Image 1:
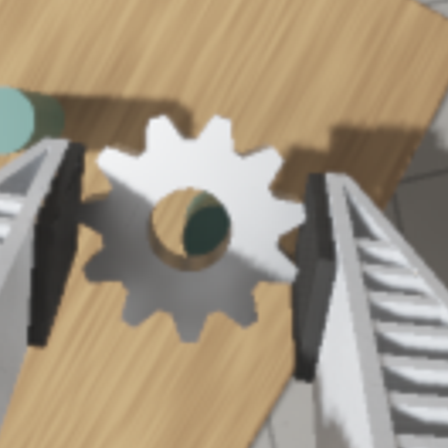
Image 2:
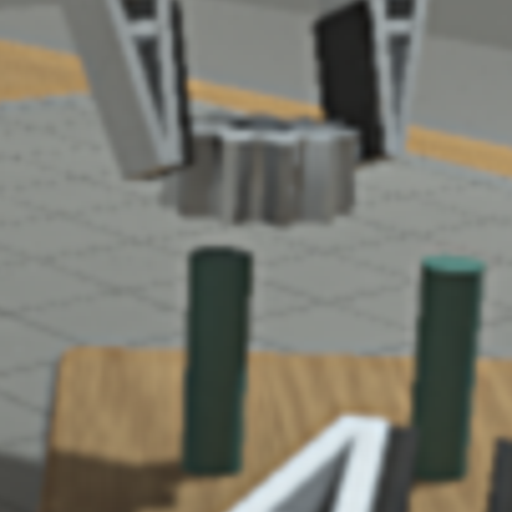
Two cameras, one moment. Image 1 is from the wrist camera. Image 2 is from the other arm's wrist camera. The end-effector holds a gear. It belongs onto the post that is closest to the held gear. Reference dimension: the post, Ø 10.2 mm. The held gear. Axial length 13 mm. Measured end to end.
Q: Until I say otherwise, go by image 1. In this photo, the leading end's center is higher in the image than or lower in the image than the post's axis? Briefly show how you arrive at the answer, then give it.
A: Leading end at (191, 217), post at (216, 239)
Gap along the axis ≈ 8.1 mm
Pushed straight on, it lands at (192, 212)
Its miss has a component of 26.2 px toward the top of the picture
Scale that way ≈ 6.75 px/mm
Offset = 26.2 / 6.75 = 3.9 mm
=> Higher
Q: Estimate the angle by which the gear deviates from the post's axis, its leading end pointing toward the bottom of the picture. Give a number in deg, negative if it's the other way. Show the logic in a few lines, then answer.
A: Leading end at (191, 217)
10 mm back along its center line: (190, 227)
If it were straight, that would be at (191, 224)
The difference has a component of 2.1 px toward the bottom of the picture
At about 7.63 px/mm, that's 2.1 / 7.63 = 0.3 mm
Its rear end leans asin(0.3 / 10) = 2° that way, so its leading end points toward the top of the picture
=> -2
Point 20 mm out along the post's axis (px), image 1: (218, 256)
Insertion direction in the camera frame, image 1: [0.05, 0.04, 1.00]
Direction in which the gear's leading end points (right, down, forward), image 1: [0.06, 0.02, 1.00]
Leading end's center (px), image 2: (256, 207)
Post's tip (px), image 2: (221, 254)
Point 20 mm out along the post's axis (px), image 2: (227, 129)
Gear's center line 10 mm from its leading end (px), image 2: (260, 144)
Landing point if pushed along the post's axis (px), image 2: (254, 258)
